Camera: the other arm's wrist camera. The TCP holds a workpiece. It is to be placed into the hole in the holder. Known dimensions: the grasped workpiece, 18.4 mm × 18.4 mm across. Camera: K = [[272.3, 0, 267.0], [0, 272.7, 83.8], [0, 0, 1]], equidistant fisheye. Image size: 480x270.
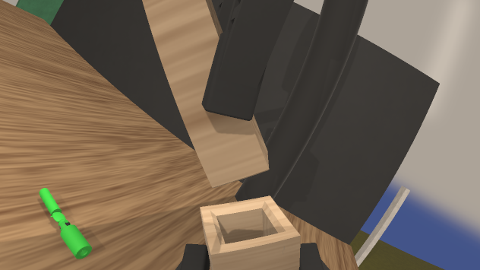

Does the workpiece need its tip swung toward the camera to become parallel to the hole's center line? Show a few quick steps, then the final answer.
If it were straight, the workpiece would be seen about 66° from end-on
It's seen about 72° from end-on
Its rear end leans 72 - 66 = 6° away from the camera, so its tip points toward the camera
Answer: No

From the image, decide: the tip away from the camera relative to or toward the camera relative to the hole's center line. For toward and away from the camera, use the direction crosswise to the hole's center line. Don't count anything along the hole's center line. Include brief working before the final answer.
Tip at (242, 169), hole at (245, 220)
Gap along the axis ≈ 24.0 mm
Pushed straight in, it lands at (246, 227)
Its miss has a component of 6.5 px toward the camera
Scale that way ≈ 1.51 px/mm
Offset = 6.5 / 1.51 = 4.3 mm
Answer: Toward

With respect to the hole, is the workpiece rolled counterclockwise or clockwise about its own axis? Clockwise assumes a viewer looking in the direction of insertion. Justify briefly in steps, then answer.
Across its tip, its midline runs from (218, 177) to (267, 160)
Matched to the hole, that would run from (218, 179) to (266, 158)
So it's rolled about 17° clockwise
Answer: Clockwise

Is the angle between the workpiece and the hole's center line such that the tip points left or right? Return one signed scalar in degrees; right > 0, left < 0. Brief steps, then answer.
Tip at (242, 169)
50 mm back along its center line: (187, 25)
If it were straight, that would be at (235, 13)
The difference has a component of 49.4 px left
At about 3.17 px/mm, that's 49.4 / 3.17 = 15.6 mm
Its rear end leans asin(15.6 / 50) = 18° that way, so its tip points right
Answer: 18

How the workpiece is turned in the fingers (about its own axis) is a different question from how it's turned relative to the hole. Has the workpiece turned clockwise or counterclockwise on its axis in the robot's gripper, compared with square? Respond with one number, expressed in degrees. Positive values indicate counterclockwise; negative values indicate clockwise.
-16

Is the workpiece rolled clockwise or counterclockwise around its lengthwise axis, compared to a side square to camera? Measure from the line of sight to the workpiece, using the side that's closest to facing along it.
Clockwise

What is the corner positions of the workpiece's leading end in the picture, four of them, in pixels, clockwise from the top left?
(221, 168), (266, 152), (268, 170), (214, 187)

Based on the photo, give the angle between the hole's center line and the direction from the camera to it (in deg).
55 deg

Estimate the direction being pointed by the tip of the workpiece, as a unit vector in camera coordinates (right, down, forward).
[0.35, 0.94, 0.06]

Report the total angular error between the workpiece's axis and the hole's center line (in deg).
19 deg
